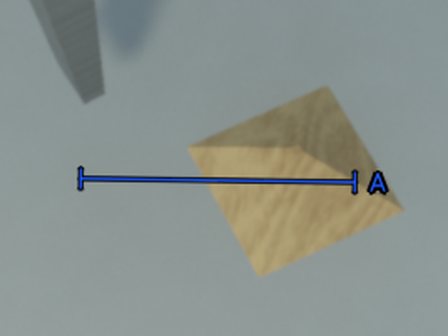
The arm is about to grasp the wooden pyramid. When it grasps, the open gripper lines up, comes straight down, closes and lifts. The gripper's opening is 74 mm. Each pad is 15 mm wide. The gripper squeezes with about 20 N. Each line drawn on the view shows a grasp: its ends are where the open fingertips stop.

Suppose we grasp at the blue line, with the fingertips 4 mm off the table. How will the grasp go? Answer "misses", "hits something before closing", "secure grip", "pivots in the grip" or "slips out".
hits something before closing
